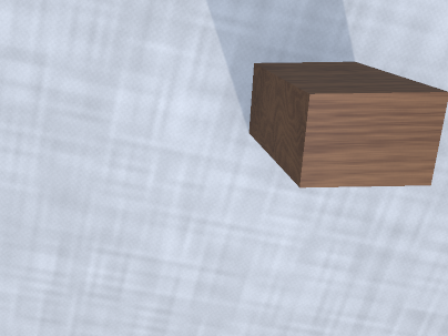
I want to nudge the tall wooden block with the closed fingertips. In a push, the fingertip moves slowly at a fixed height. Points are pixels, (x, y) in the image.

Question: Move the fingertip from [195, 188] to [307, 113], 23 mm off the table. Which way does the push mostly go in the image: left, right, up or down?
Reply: right

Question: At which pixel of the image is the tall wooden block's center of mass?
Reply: [331, 116]

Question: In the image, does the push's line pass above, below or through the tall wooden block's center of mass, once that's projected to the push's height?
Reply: Through it

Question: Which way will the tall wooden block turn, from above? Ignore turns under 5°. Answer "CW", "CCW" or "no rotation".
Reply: no rotation
